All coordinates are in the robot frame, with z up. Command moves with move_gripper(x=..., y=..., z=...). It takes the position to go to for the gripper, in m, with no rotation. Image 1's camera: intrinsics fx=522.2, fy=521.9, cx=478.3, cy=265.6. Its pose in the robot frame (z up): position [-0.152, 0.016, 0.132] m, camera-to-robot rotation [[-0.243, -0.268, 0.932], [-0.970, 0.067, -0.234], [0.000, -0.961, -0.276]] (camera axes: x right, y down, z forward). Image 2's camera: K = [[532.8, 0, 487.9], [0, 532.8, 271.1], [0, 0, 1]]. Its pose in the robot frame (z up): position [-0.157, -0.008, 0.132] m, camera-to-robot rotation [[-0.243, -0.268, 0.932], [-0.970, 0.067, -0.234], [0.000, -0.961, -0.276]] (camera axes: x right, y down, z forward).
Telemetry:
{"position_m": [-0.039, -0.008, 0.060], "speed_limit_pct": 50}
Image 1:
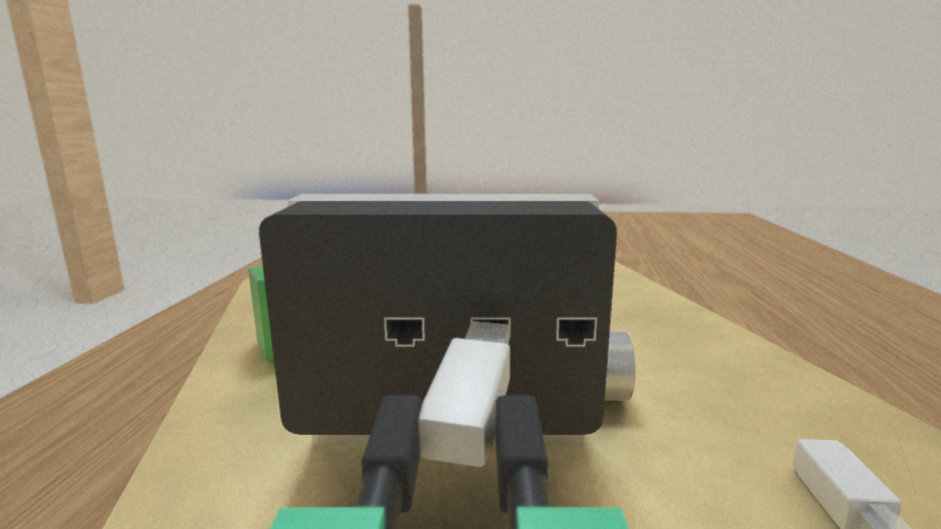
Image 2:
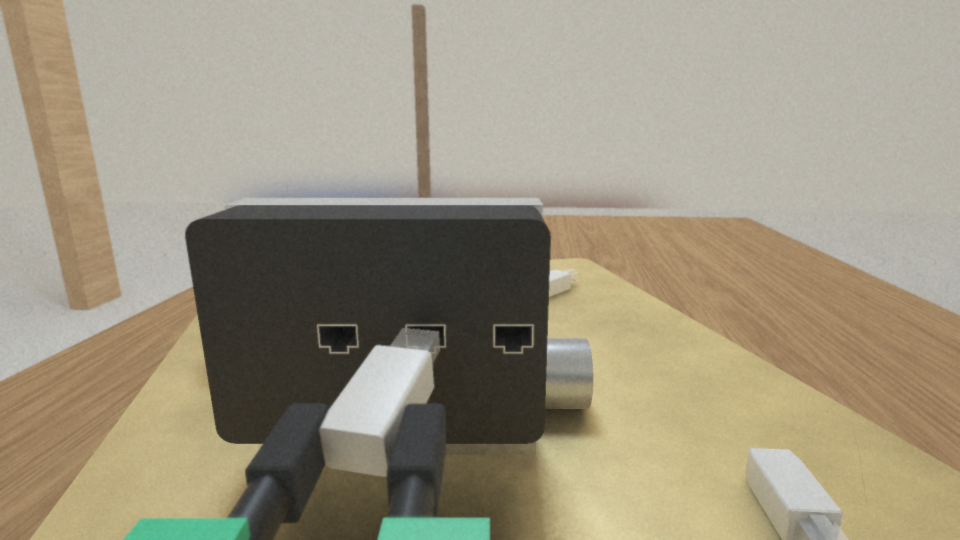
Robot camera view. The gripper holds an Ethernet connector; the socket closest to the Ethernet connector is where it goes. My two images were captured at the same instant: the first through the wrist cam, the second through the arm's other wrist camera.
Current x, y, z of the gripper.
[-0.039, -0.008, 0.060]

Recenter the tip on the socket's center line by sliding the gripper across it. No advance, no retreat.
move_gripper(x=-0.039, y=-0.008, z=0.057)

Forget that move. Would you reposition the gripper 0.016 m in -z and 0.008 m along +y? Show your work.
Now at [-0.039, -0.008, 0.060]
Move by [0.000, 0.008, -0.016]
x: -0.039 + 0.000 = -0.039
y: -0.008 + 0.008 = 0.000
z: 0.060 - 0.016 = 0.044
Answer: move_gripper(x=-0.039, y=0.000, z=0.044)
